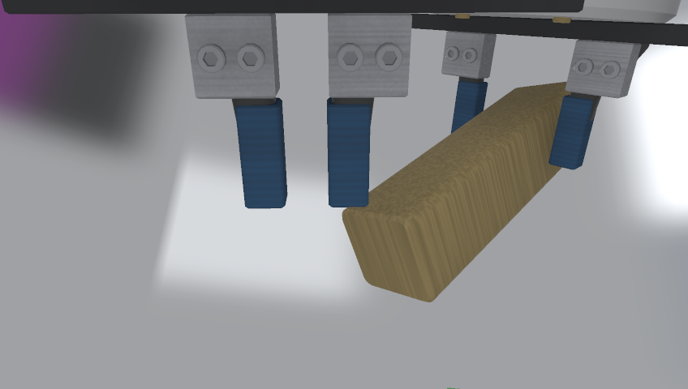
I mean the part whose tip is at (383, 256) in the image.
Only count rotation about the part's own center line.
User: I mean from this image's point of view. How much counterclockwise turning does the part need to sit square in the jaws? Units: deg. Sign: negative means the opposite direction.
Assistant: -15

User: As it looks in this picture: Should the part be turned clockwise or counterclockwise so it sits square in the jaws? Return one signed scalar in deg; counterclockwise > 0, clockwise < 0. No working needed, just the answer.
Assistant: -15

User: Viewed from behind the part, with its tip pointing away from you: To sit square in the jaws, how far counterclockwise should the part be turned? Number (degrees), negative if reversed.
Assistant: 15
